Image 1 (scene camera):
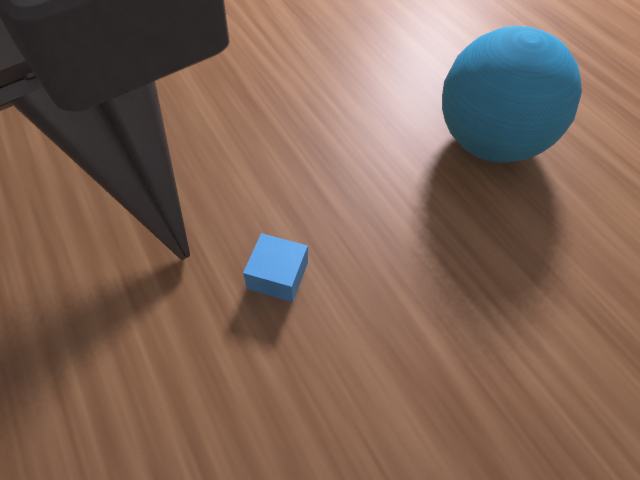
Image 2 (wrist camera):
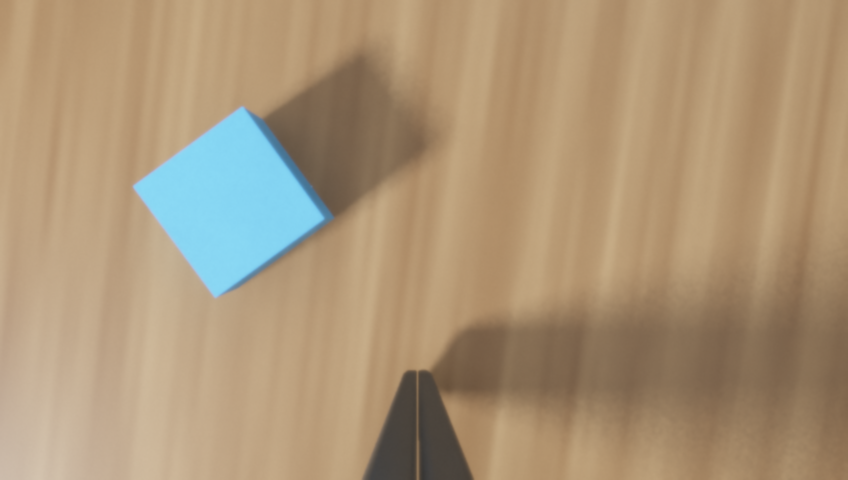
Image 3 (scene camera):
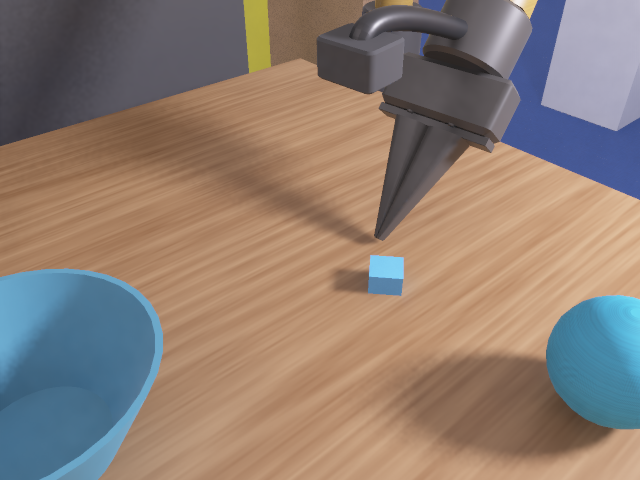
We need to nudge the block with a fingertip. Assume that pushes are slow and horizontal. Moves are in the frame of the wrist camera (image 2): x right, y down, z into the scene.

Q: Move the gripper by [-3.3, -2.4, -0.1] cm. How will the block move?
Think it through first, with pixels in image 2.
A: The push goes from [417, 382] to [229, 248].
In image 2, it goes mostly left.
The center of mass is at [239, 203]. Projected to the push's height, it's at [244, 203].
The push's line passes below the center of mass.
Pushing left, below the center of mass, turns it clockwise.
Answer: It slides, and turns clockwise by about 30° (seen from above).
